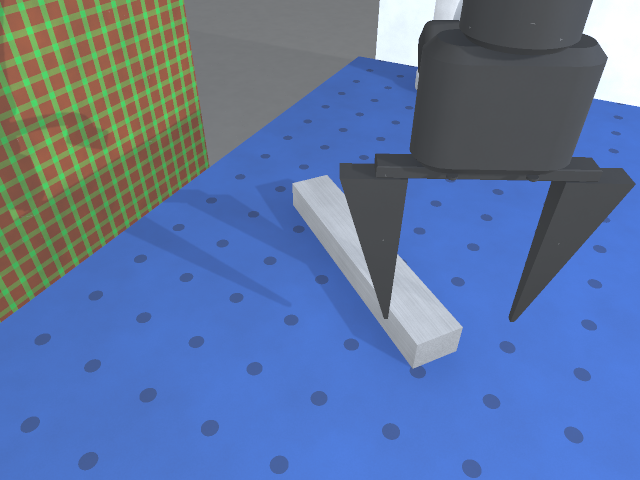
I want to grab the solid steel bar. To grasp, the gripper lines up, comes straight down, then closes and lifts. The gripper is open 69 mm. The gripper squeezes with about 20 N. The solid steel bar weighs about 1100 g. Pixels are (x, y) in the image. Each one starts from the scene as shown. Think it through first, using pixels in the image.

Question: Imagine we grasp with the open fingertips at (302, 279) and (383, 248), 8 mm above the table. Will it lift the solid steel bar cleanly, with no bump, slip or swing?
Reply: Way in: clear.
The fingers overlap it by 14 mm from their tips.
Width at the pads: 32 mm
Once gripped, the pads press on it head-on.
Weight: about 1100 g
Center of mass: (362, 254), 1 mm horizontally from the middle of where it's gripped
The pads can hold that.
Answer: Yes

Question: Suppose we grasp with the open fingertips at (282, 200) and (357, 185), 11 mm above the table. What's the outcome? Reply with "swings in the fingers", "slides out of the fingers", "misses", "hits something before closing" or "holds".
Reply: Way in: clear.
The fingers overlap it by 11 mm from their tips.
Width at the pads: 31 mm
Once gripped, the pads press on it head-on.
Weight: about 1100 g
Center of mass: (362, 254), 88 mm horizontally from the middle of where it's gripped
That's more twist than the pads can resist.
Answer: swings in the fingers

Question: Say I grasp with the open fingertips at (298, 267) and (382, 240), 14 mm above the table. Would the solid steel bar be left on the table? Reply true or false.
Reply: Way in: clear.
The fingers overlap it by 8 mm from their tips.
Width at the pads: 32 mm
Once gripped, the pads press on it head-on.
Weight: about 1100 g
Center of mass: (362, 254), 5 mm horizontally from the middle of where it's gripped
The pads can hold that.
Answer: false

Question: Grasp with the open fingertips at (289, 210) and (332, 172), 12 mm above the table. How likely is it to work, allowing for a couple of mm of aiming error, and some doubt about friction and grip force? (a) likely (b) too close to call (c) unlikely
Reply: Way in: clear.
The fingers overlap it by 10 mm from their tips.
They meet a corner or a slope.
That's too steep for friction to hold.
Answer: c

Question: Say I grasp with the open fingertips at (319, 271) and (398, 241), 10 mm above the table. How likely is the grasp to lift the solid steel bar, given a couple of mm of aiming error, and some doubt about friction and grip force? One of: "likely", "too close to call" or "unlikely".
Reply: Way in: clear.
The fingers overlap it by 13 mm from their tips.
Width at the pads: 32 mm
Once gripped, the pads press on it about 5° from head-on.
Weight: about 1100 g
Center of mass: (362, 254), 1 mm horizontally from the middle of where it's gripped
The pads can hold that.
Answer: likely

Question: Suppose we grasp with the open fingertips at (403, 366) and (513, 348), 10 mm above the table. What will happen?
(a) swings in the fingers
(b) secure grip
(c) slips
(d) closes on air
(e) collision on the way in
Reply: Way in: clear.
Between the pads: nothing. They close 2 mm to the side of it.
Answer: d
